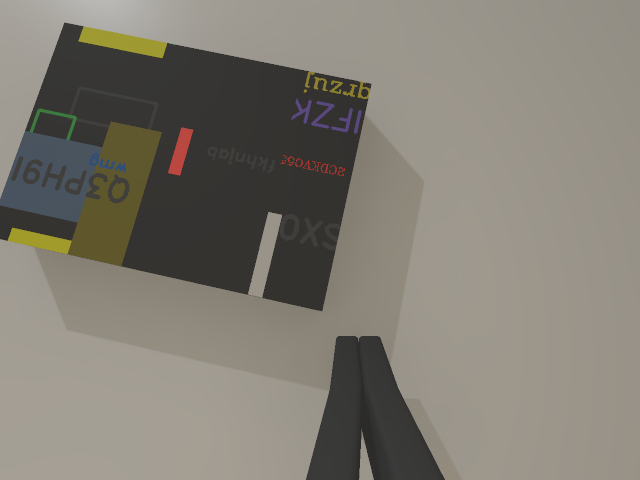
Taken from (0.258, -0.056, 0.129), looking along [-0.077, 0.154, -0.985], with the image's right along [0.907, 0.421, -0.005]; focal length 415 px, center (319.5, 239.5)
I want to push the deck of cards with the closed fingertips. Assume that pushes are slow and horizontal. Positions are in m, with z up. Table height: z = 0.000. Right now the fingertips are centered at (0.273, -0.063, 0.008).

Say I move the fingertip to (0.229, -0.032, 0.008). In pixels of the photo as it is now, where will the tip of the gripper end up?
(268, 199)

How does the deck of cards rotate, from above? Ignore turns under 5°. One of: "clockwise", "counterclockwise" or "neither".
counterclockwise

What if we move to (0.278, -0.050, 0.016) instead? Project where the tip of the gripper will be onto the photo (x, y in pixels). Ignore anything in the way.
(400, 323)

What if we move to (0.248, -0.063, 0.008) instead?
(277, 321)
